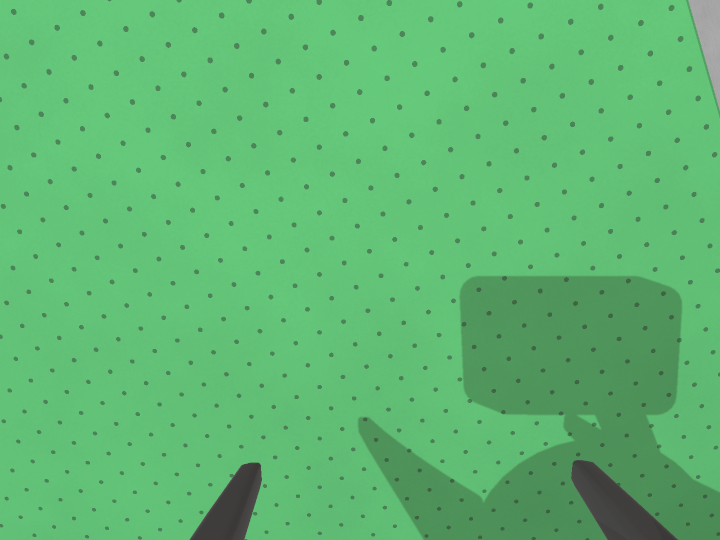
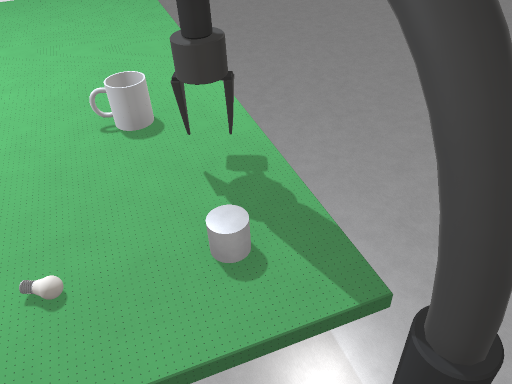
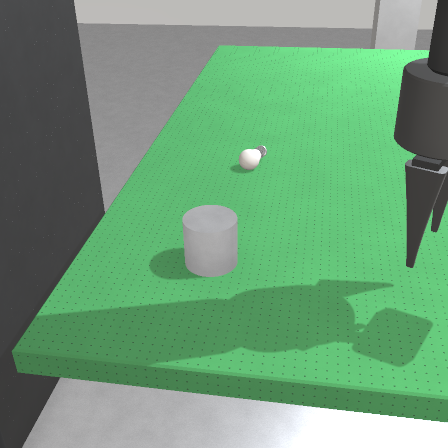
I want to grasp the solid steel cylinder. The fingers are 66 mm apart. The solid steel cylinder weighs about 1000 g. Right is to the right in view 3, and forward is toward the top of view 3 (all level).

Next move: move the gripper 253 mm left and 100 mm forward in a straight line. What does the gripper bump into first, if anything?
Nothing
